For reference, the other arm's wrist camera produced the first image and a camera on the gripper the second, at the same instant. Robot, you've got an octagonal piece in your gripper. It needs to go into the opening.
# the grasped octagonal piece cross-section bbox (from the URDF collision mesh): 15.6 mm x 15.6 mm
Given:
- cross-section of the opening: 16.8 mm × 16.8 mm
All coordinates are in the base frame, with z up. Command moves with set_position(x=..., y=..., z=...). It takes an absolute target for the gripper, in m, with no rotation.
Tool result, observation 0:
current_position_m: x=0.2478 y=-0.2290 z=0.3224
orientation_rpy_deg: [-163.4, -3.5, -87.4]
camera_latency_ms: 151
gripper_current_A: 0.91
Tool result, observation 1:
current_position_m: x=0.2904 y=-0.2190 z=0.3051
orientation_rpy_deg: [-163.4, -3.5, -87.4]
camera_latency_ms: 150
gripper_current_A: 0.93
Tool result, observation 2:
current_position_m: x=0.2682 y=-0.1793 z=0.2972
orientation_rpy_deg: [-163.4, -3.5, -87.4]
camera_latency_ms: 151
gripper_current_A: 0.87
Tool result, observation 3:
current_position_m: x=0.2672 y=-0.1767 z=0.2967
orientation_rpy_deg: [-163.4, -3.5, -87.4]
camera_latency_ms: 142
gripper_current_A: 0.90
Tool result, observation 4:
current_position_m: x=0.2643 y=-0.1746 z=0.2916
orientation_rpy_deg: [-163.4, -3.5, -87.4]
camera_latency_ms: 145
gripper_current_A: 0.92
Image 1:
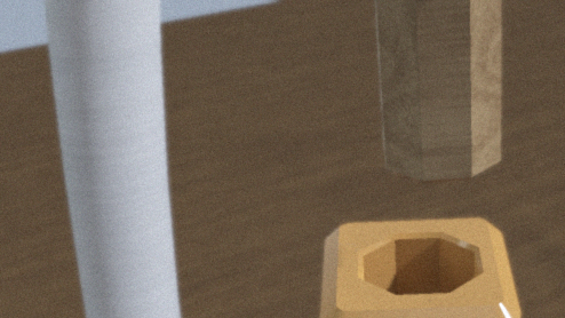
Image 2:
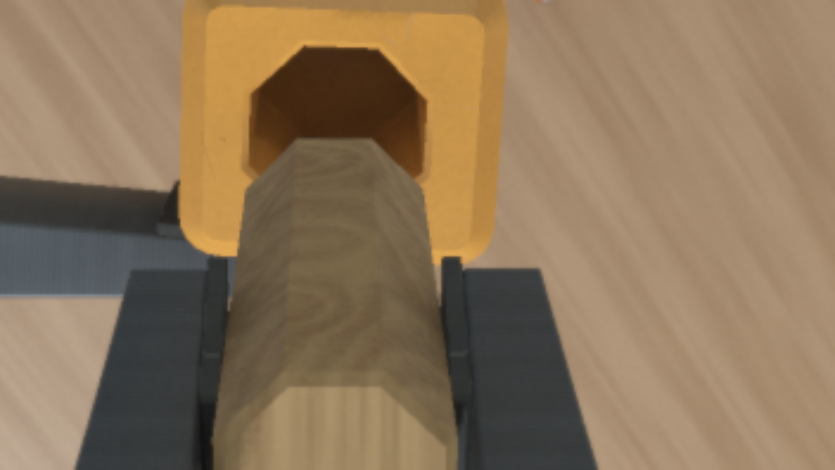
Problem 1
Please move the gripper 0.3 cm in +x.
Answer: set_position(x=0.2673, y=-0.1746, z=0.2916)
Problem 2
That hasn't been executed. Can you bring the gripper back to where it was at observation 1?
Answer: set_position(x=0.2904, y=-0.2190, z=0.3051)
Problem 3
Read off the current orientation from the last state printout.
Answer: [-163.4, -3.5, -87.4]
